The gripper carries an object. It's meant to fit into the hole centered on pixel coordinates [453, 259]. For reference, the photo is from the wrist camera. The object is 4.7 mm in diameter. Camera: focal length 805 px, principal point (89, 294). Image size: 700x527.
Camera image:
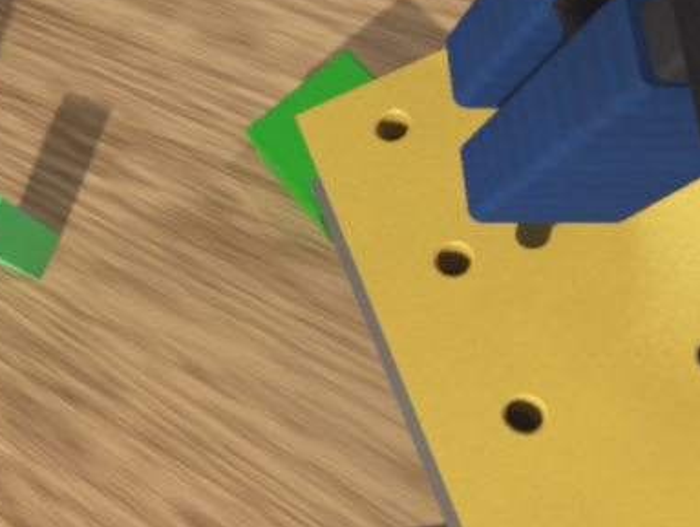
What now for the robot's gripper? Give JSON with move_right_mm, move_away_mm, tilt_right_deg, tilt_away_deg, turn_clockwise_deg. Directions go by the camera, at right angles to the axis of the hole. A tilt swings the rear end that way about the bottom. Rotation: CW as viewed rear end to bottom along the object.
{"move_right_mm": -10.7, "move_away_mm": -3.4, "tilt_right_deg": 0, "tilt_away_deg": 0, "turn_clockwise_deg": 0}

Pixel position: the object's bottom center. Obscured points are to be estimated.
(532, 235)

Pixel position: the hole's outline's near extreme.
(452, 274)

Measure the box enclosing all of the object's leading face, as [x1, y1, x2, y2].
[518, 223, 546, 247]

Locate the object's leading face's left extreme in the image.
(518, 235)

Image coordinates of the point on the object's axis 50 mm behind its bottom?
(567, 75)

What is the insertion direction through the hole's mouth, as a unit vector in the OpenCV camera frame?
[0.41, 0.25, 0.88]

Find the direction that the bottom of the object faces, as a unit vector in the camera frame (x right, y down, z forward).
[0.41, 0.25, 0.88]

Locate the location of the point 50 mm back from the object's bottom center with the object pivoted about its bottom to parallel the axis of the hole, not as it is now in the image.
(567, 75)

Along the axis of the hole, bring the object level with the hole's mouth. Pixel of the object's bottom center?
(531, 241)
